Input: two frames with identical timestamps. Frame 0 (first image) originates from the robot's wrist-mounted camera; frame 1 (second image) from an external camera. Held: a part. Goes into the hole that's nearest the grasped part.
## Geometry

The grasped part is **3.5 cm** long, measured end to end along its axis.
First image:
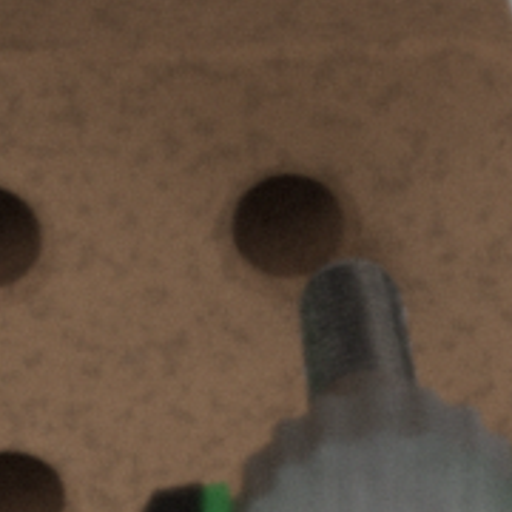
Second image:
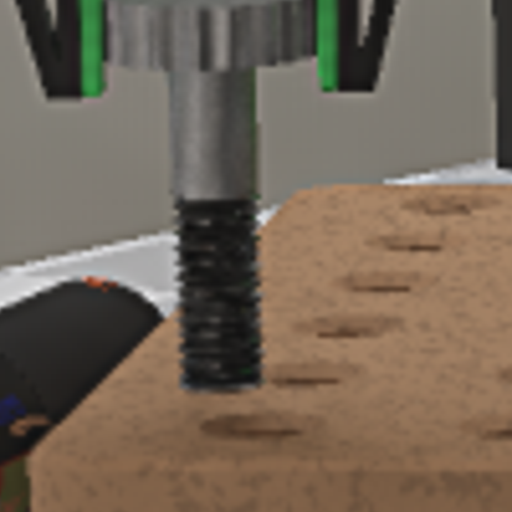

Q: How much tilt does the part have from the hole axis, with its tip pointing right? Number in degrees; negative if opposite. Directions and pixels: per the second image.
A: 0
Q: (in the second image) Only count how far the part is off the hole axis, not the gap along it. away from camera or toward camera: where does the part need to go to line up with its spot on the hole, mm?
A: toward camera, 5.4 mm
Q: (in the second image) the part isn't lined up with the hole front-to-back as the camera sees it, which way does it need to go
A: forward, toward the camera
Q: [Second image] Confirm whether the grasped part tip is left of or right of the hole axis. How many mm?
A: left, 3.5 mm
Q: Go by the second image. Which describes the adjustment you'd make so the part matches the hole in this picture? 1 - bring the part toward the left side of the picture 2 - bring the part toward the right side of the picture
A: 2
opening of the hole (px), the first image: (289, 234)
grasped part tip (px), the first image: (350, 303)
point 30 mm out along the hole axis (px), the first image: (309, 437)
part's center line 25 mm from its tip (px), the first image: (375, 477)
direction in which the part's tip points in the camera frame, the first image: [-0.05, -0.58, 0.81]
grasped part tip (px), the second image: (222, 386)
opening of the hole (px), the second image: (262, 425)
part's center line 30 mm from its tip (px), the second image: (210, 51)
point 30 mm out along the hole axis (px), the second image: (251, 87)
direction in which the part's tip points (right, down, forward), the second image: [0.03, 0.99, 0.13]
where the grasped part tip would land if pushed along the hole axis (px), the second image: (223, 414)
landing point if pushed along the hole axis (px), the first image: (347, 287)
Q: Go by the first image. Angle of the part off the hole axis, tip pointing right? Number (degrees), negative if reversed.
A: 0
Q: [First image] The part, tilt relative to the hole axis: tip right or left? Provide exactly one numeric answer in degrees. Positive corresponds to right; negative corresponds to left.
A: 0
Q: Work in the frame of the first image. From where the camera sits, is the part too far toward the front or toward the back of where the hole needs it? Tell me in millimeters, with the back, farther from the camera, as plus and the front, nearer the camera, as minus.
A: +5.1 mm
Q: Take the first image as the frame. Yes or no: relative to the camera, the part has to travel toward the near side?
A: Yes
